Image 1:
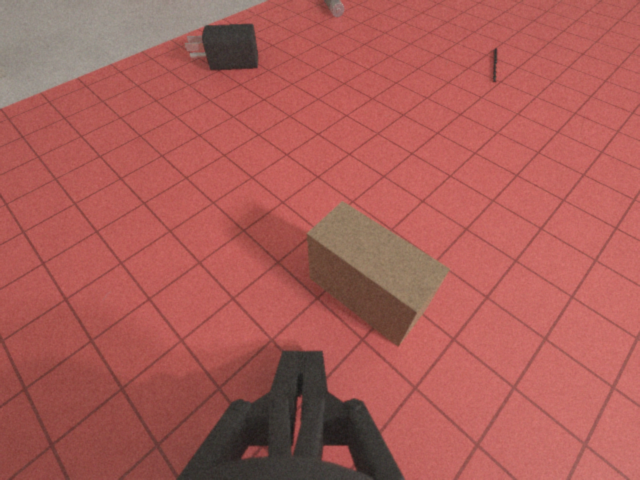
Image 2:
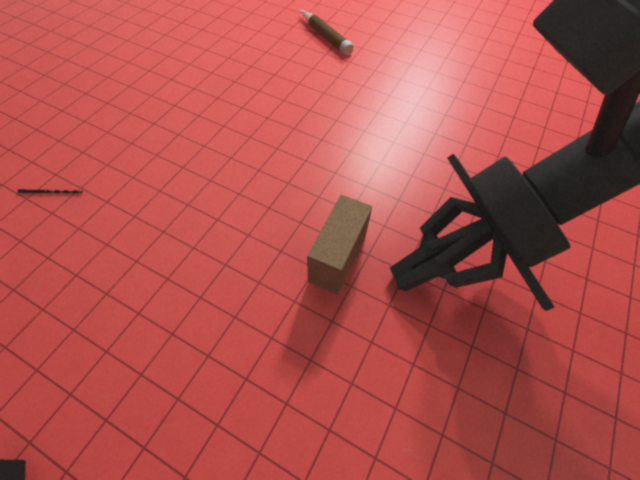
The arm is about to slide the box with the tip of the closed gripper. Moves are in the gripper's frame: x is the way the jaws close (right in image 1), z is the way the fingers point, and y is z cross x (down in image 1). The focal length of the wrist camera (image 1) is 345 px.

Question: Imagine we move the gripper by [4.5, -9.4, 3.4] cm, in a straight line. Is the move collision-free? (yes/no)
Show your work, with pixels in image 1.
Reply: Path of the gripper's tip: [302, 362] to [389, 161]
Height above the table: 0.6 cm to 5.5 cm
After 3.4 cm, a finger hits the box at [350, 285].
Answer: no
